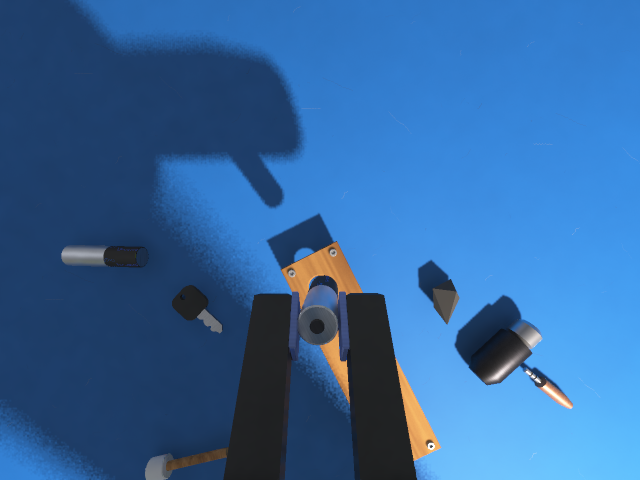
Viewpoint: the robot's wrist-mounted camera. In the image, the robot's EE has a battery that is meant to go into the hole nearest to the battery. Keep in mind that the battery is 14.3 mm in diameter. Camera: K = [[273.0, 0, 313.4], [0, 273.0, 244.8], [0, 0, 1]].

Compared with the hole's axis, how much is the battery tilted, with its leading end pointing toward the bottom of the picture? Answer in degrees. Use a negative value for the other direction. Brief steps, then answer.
Leading end at (324, 288)
50 mm back along its center line: (317, 325)
If it were straight, that would be at (327, 316)
The difference has a component of 9.7 px toward the bottom of the picture
At about 2.93 px/mm, that's 9.7 / 2.93 = 3.3 mm
Its rear end leans asin(3.3 / 50) = 4° that way, so its leading end points toward the top of the picture
Final answer: -4

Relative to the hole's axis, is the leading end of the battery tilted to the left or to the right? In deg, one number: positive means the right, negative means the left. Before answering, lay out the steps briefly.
Leading end at (324, 288)
50 mm back along its center line: (317, 325)
If it were straight, that would be at (327, 316)
The difference has a component of 9.8 px to the left
At about 2.96 px/mm, that's 9.8 / 2.96 = 3.3 mm
Its rear end leans asin(3.3 / 50) = 4° that way, so its leading end points to the right
Final answer: 4

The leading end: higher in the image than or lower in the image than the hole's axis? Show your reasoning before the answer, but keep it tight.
Leading end at (324, 288), hole at (320, 287)
Gap along the axis ≈ 32.2 mm
Pushed straight in, it lands at (323, 279)
Its miss has a component of 8.4 px toward the top of the picture
Scale that way ≈ 1.56 px/mm
Offset = 8.4 / 1.56 = 5.4 mm
Final answer: Higher
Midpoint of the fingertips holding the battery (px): (318, 299)
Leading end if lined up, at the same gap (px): (321, 298)
